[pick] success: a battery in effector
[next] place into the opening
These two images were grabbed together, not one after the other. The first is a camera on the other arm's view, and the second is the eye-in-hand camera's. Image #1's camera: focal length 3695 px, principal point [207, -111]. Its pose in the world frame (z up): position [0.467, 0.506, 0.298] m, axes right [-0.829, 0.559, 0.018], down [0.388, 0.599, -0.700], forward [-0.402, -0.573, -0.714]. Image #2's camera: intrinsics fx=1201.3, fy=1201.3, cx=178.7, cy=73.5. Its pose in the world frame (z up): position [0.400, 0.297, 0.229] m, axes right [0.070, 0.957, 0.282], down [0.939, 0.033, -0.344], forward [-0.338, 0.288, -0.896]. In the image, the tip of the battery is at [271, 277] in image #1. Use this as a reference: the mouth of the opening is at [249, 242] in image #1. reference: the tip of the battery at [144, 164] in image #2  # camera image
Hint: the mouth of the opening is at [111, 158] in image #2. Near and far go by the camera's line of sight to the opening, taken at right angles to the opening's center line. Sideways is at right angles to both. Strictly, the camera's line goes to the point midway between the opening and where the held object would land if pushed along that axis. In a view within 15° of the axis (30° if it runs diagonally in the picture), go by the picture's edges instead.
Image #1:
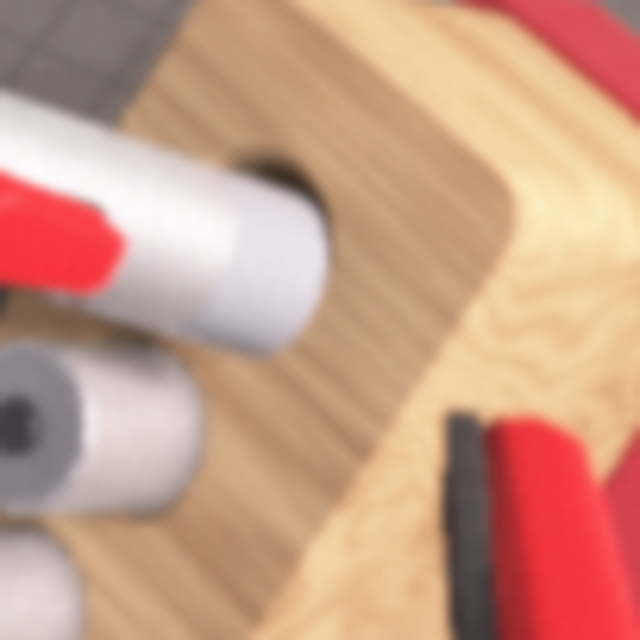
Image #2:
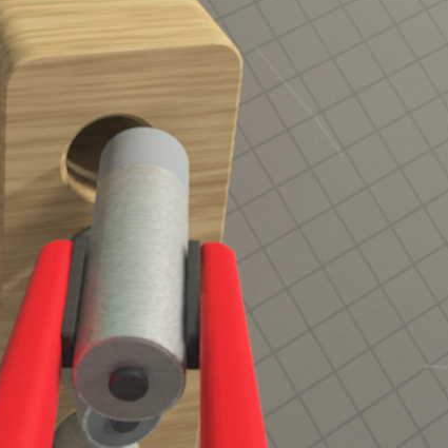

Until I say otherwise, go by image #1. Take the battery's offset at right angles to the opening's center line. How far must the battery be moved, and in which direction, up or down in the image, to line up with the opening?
2.7 mm up

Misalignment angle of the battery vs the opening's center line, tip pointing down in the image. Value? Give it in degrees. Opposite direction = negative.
9.7

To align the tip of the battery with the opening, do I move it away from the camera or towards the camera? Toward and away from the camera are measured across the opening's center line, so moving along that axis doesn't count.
Away

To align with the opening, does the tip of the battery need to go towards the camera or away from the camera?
Away

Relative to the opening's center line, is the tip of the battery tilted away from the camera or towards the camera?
Towards

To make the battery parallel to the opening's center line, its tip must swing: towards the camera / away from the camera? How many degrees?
Away, 17.4°
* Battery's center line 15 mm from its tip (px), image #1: [139, 233]
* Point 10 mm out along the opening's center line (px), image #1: [186, 235]
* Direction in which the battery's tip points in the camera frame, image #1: [0.74, 0.30, 0.60]
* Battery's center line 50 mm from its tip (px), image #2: [128, 380]
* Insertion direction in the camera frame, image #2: [-0.33, -0.46, 0.83]
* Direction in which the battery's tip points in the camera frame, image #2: [0.01, -0.47, 0.88]
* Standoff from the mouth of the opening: 2.3 mm
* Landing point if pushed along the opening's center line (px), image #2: [140, 156]
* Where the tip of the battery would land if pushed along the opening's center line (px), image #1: [285, 278]
